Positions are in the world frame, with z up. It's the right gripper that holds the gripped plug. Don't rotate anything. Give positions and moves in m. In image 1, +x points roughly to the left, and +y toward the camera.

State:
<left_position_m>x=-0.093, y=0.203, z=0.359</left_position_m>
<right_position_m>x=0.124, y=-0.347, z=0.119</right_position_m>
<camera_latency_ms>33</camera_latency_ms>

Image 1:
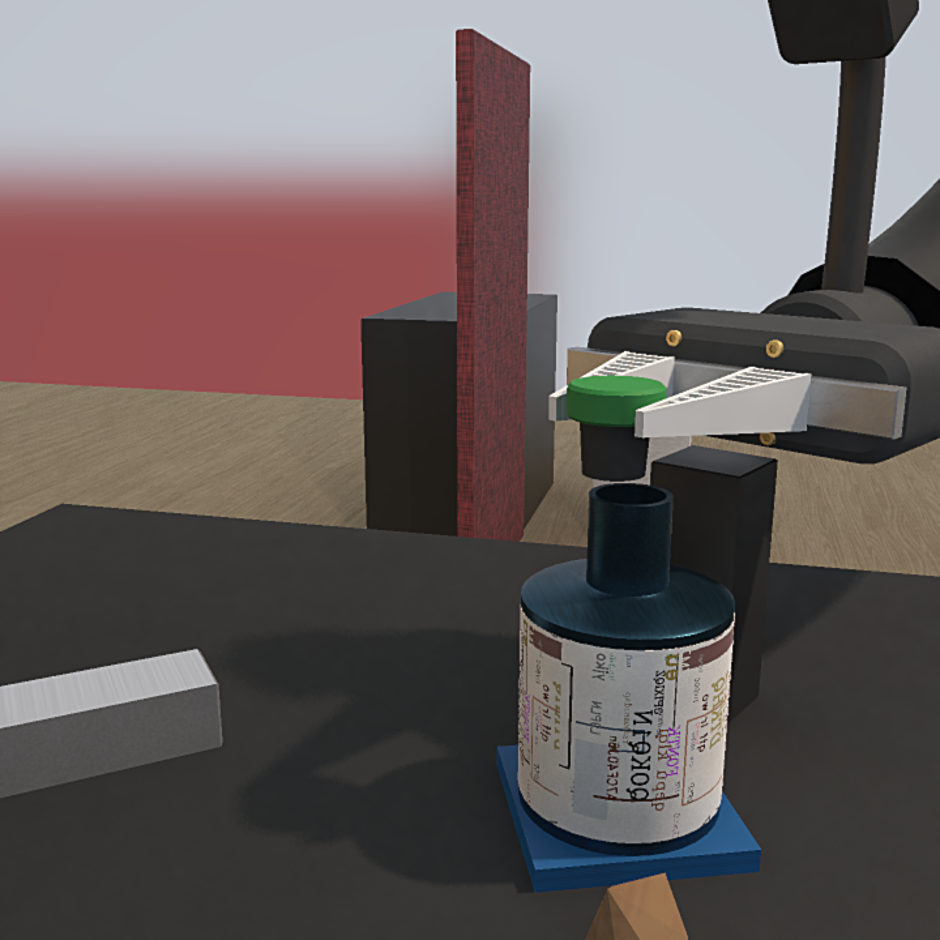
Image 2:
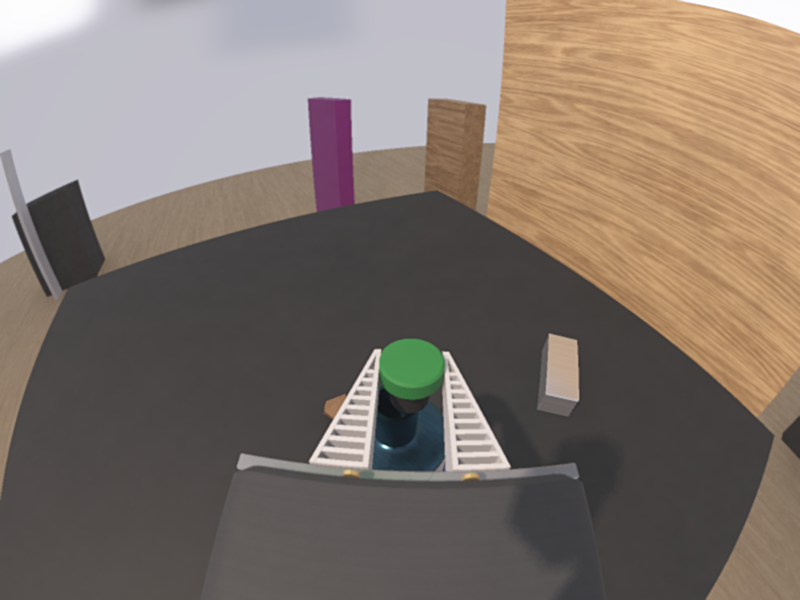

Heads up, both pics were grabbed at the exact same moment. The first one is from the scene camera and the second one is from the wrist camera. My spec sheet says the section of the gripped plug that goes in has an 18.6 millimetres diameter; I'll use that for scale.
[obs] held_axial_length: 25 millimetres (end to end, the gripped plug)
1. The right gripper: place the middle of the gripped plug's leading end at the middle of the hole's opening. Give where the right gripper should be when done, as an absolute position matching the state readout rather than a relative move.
x=0.120, y=-0.342, z=0.115
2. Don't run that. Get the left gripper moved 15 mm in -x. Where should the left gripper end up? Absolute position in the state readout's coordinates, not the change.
x=-0.108, y=0.203, z=0.359
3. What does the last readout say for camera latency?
33 ms
